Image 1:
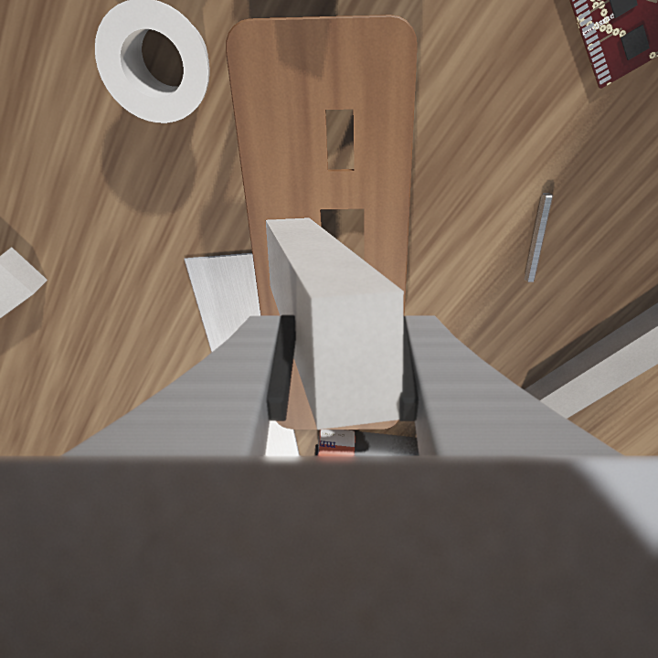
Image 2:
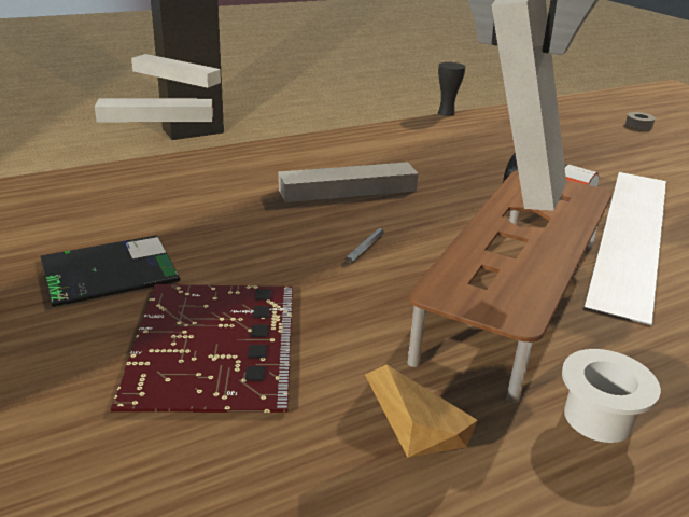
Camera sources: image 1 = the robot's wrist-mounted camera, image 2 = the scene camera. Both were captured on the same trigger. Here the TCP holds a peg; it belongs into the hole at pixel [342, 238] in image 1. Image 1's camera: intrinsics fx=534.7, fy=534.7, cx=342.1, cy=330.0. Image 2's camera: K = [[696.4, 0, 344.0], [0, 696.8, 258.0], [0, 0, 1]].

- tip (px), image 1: (289, 252)
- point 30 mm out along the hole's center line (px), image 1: (340, 282)
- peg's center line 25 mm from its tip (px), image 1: (301, 270)
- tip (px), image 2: (545, 196)
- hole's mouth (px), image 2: (507, 244)
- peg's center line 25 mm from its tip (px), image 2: (538, 142)
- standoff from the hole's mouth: 31.6 mm
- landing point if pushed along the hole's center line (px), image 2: (531, 263)
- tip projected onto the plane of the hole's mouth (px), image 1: (299, 209)
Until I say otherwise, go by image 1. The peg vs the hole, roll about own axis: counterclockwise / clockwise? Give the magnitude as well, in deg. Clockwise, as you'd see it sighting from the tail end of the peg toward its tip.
1 degree clockwise
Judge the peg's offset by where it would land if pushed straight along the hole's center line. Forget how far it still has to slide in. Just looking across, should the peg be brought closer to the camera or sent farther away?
farther away
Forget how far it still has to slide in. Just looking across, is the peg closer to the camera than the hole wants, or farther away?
closer
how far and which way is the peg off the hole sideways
15.4 mm left
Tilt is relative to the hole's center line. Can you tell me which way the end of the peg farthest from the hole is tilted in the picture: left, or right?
Right
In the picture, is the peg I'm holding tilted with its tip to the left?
Yes
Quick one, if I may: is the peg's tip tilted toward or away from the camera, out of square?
Away
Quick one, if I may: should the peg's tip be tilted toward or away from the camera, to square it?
Toward
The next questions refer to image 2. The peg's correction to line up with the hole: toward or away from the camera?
Away
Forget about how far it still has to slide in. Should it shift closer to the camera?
No
